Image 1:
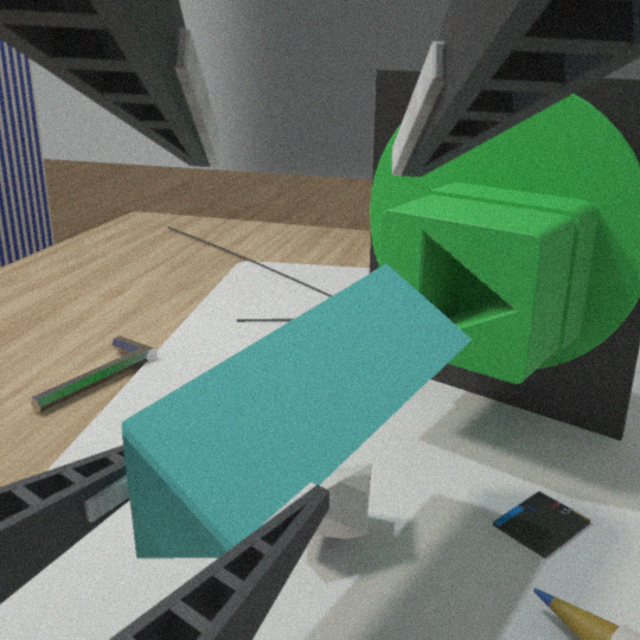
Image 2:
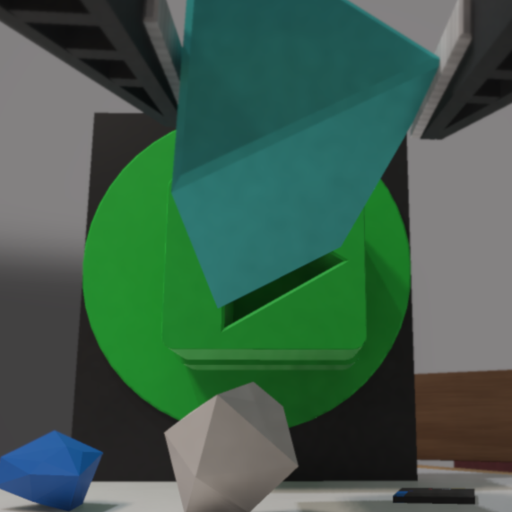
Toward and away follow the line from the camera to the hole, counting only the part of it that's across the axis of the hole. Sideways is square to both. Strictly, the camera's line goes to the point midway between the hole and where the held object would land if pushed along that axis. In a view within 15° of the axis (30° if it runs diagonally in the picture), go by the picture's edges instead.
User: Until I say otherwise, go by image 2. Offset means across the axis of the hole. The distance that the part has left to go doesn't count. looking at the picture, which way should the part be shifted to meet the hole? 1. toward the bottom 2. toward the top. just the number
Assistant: 2

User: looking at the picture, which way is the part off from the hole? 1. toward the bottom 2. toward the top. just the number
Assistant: 1

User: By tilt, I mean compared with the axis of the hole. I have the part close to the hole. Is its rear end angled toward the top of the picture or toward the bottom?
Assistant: Bottom

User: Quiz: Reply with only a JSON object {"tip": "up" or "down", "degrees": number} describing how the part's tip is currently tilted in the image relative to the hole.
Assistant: {"tip": "up", "degrees": 2}

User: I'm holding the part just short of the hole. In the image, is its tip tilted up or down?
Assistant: Up

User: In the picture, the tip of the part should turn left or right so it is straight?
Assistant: right

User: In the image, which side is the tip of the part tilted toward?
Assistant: Left

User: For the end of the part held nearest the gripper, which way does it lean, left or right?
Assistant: right

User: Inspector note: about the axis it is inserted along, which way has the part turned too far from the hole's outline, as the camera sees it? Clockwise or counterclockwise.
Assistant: clockwise

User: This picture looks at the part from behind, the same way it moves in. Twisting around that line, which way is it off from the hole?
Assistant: Clockwise.
